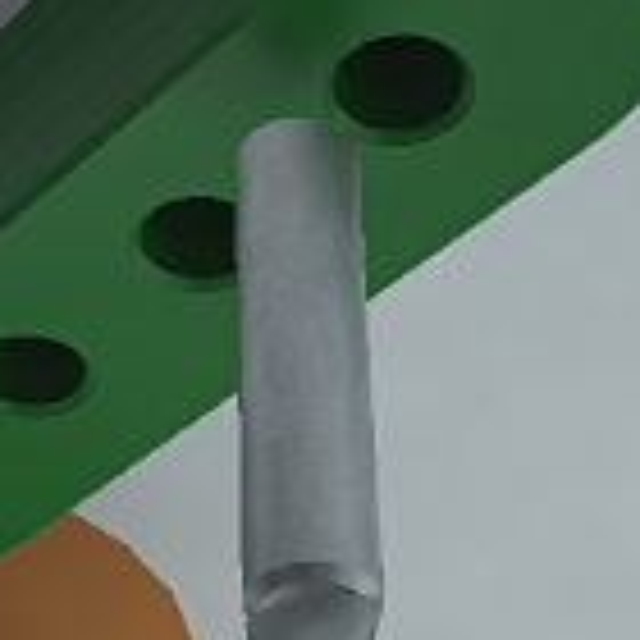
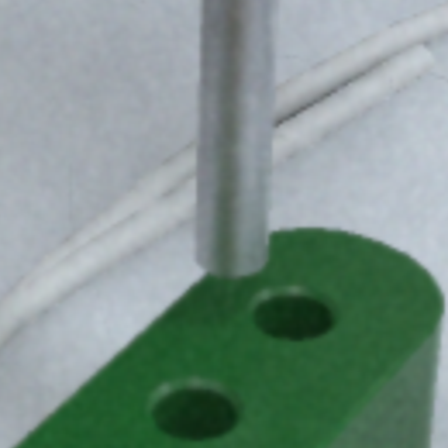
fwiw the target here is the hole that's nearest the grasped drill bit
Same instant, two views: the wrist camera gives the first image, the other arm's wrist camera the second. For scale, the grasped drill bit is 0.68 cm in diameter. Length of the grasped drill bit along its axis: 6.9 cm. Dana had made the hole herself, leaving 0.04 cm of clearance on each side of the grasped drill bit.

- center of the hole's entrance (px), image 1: [398, 91]
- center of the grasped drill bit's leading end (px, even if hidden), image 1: [295, 154]
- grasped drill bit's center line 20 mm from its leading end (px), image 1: [306, 432]
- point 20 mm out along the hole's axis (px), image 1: [416, 359]
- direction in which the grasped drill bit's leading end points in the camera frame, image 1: [0.00, -0.80, 0.60]
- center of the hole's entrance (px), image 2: [292, 312]
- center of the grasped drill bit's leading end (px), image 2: [230, 262]
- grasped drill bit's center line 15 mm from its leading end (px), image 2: [235, 123]
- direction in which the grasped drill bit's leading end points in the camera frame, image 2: [-0.01, 0.86, 0.52]
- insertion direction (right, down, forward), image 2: [-0.01, 0.84, 0.54]
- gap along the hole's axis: 5.8 mm
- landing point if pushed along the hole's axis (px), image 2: [228, 312]
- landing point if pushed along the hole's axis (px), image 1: [293, 82]
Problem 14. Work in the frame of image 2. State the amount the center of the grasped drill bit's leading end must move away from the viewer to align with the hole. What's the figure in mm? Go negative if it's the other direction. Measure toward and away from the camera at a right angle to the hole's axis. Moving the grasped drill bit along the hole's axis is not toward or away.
0.6
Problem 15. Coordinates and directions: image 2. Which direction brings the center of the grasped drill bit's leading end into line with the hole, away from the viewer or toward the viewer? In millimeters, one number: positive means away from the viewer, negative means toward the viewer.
0.6
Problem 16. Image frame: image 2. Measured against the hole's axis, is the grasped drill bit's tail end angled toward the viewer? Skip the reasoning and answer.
no
